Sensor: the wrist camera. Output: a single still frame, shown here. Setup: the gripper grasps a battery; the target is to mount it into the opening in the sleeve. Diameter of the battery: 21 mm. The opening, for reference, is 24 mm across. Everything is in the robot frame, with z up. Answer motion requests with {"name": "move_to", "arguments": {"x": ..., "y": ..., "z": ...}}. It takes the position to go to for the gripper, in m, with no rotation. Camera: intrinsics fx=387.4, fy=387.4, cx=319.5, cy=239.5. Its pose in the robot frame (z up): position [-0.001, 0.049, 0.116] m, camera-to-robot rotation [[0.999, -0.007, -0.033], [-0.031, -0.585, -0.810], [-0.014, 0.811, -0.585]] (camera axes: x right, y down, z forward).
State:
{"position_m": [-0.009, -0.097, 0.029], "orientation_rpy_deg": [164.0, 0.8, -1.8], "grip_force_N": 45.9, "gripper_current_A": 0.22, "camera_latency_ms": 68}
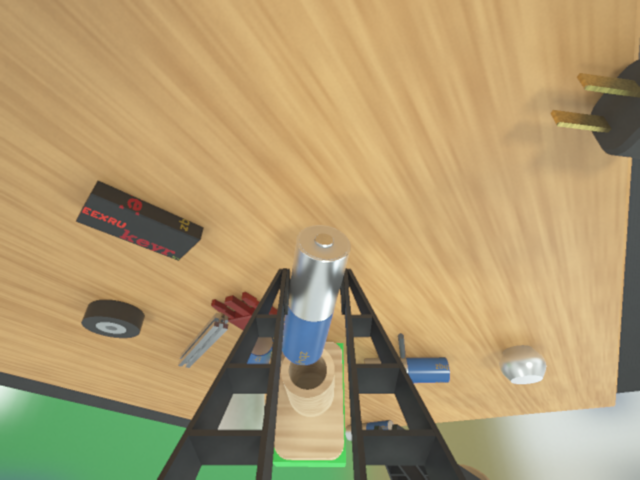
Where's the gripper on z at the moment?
0.029 m
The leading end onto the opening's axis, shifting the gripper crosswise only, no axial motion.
{"name": "move_to", "arguments": {"x": -0.009, "y": -0.097, "z": 0.023}}
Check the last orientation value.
[164.0, 0.8, -1.8]
